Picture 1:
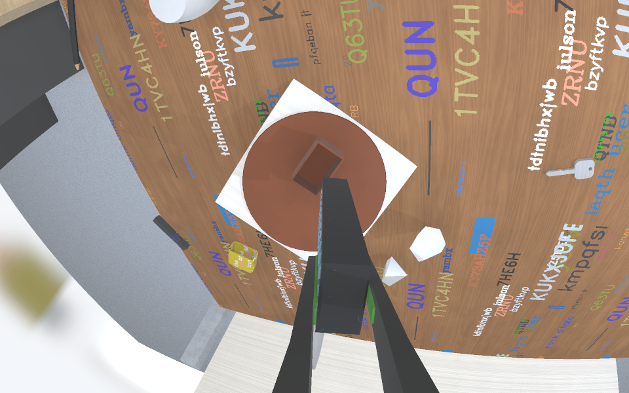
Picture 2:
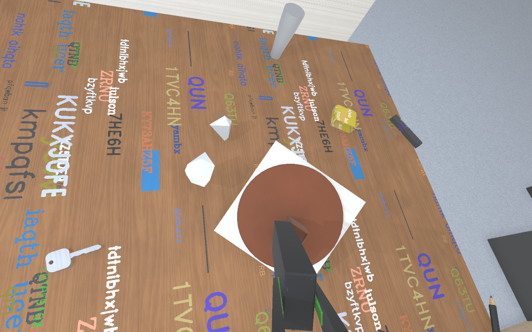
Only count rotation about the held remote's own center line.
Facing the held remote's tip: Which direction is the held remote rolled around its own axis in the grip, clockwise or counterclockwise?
Counterclockwise
